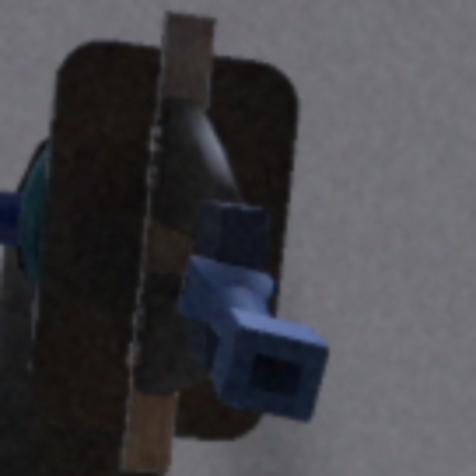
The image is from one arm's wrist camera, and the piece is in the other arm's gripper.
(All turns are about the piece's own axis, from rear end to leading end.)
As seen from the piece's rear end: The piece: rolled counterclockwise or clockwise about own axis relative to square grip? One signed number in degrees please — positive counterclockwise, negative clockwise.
8

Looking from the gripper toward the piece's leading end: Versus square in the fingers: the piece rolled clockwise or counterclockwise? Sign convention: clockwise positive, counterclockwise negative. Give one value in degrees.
-8

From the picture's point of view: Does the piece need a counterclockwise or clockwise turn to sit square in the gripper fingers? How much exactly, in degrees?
Counterclockwise, 8°
